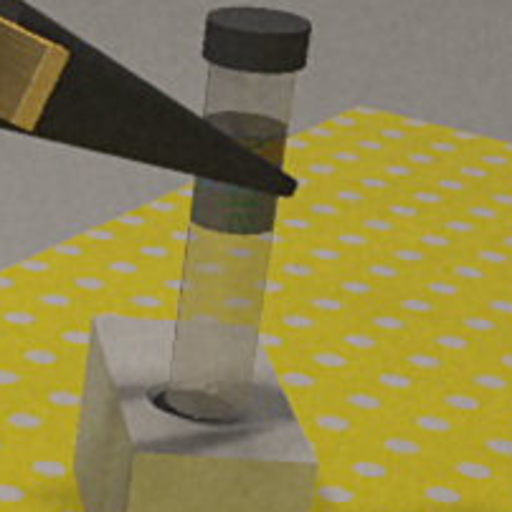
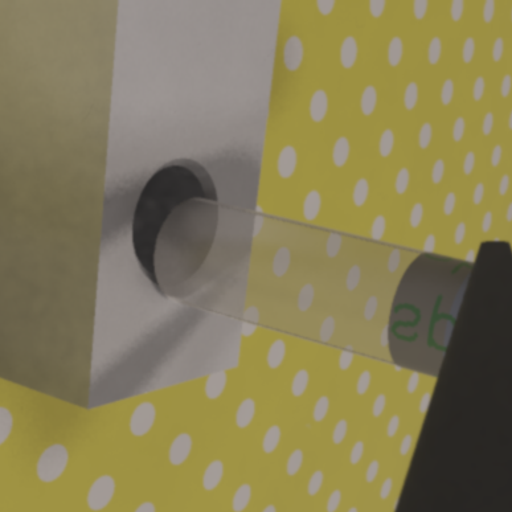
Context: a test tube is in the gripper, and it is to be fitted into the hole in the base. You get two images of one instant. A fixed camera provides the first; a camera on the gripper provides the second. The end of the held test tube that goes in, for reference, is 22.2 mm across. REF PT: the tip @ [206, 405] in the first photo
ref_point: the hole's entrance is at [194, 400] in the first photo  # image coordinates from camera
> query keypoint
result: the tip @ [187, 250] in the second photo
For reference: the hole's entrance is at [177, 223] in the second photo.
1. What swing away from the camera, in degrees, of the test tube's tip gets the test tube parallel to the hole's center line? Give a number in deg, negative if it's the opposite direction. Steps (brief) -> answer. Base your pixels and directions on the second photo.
Tip at [187, 250]
50 mm back along its center line: [398, 305]
If it were straight, that would be at [400, 308]
The difference has a component of 1.9 px closer to the camera
At about 2.19 px/mm, that's 1.9 / 2.19 = 0.9 mm
Its back end leans asin(0.9 / 50) = 1° that way, so its tip points farther from the camera
Answer: -1
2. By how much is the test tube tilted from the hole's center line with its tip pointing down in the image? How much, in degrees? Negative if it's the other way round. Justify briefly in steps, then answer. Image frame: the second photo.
Tip at [187, 250]
50 mm back along its center line: [398, 305]
If it were straight, that would be at [400, 308]
The difference has a component of 2.5 px up in the image
At about 5.29 px/mm, that's 2.5 / 5.29 = 0.5 mm
Its back end leans asin(0.5 / 50) = 1° that way, so its tip points down in the image
Answer: 1
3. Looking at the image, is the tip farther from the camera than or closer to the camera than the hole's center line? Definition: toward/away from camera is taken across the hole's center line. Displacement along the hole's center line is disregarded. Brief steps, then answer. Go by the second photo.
The second photo: tip at [187, 250], hole at [177, 223]
The first photo: tip at [206, 405], hole at [194, 400]
Let g be the gap along the axis, d the offset away from the second photo's camera, and s the offset downward in the second photo
s ≈ 4.8 mm
In the second photo it looks 3.1 mm out along the axis: 0.79 g + 0.61 d - 0.01 s = 3.1
In the first photo it looks 3.5 mm across the axis (right is positive): 1.0 d = 3.5
Solving: g = 1.3 mm, d = 3.5 mm
Answer: Farther
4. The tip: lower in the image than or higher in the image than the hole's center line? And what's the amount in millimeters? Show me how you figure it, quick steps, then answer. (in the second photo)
Tip at [187, 250], hole at [177, 223]
Gap along the axis ≈ 1.3 mm
Pushed straight in, it lands at [182, 248]
Its miss has a component of 23.4 px down in the image
Scale that way ≈ 4.87 px/mm
Offset = 23.4 / 4.87 = 4.8 mm
Answer: Lower, 4.8 mm
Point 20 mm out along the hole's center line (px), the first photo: [204, 334]
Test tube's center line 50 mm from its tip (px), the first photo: [229, 234]
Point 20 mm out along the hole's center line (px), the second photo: [259, 244]
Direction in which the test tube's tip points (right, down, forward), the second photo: [-0.90, -0.26, 0.35]
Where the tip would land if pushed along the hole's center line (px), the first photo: [205, 409]
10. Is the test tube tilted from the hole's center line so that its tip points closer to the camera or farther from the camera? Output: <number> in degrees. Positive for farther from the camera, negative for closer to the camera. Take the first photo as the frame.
-1
